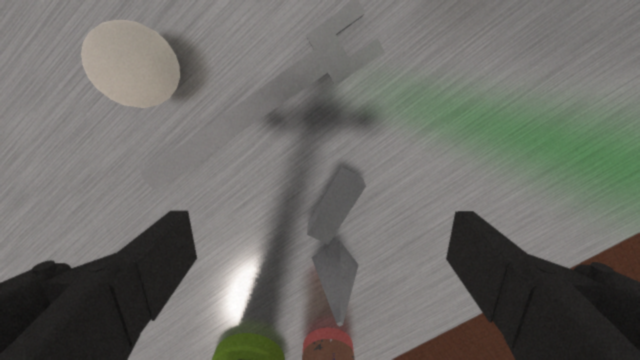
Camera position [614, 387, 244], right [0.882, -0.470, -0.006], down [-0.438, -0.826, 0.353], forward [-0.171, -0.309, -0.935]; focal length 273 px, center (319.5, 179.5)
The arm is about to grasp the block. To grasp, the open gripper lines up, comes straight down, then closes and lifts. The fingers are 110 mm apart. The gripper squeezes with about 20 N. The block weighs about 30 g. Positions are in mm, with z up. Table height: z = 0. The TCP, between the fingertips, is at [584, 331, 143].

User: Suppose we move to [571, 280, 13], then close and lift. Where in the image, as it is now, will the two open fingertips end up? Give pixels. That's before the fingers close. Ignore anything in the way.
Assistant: [275, 207] and [392, 207]

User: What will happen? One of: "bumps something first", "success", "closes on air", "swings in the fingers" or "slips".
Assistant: success

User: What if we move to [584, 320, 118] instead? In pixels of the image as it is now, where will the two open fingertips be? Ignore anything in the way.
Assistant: [226, 224] and [435, 225]

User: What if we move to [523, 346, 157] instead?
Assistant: [33, 286] and [306, 287]

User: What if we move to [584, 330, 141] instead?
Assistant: [196, 234] and [448, 235]

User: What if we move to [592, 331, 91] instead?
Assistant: [241, 183] and [423, 183]

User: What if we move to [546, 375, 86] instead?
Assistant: [138, 152] and [322, 152]

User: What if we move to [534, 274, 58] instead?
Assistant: [232, 256] and [367, 256]

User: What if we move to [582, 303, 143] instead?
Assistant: [225, 282] and [463, 283]
